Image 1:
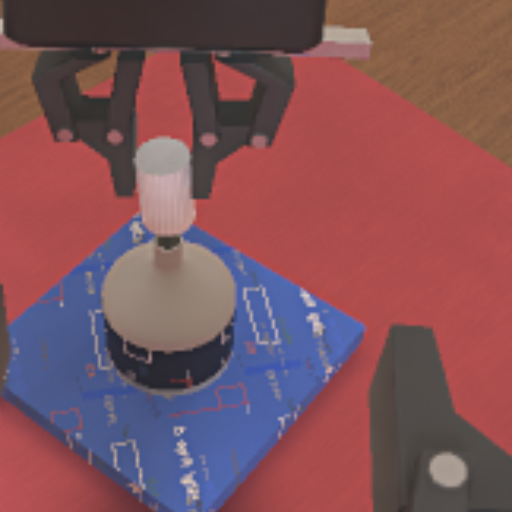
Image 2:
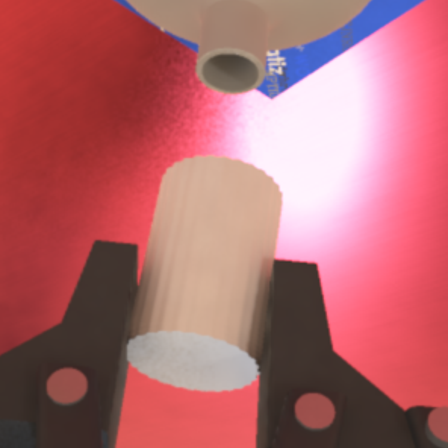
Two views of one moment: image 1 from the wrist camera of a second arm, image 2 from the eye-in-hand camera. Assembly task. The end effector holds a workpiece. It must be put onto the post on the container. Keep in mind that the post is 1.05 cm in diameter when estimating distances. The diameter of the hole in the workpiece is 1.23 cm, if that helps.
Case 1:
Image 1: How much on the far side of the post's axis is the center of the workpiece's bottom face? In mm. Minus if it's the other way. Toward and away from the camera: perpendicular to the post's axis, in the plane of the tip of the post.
-6

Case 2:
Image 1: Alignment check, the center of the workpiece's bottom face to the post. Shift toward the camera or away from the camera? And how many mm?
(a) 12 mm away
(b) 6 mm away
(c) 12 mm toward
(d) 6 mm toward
b

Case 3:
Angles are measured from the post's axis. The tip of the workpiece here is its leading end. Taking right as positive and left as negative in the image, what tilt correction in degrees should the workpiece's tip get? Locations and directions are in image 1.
-4°

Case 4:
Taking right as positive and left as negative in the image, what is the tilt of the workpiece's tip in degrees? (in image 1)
4°

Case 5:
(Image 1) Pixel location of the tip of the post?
(168, 240)

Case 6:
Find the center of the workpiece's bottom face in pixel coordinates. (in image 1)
(168, 216)

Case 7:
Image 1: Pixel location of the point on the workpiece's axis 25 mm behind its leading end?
(162, 161)

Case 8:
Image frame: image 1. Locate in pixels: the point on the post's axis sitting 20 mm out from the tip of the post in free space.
(167, 199)

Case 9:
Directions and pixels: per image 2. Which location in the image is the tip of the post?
(230, 73)

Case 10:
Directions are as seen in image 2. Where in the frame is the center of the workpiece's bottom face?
(222, 192)

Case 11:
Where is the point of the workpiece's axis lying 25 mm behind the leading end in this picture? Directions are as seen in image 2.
(193, 348)

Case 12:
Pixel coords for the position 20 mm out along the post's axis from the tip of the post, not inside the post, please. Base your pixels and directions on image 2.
(219, 182)

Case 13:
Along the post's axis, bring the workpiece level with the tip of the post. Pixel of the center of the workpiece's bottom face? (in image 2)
(231, 96)

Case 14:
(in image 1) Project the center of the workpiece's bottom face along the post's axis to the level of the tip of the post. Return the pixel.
(169, 252)
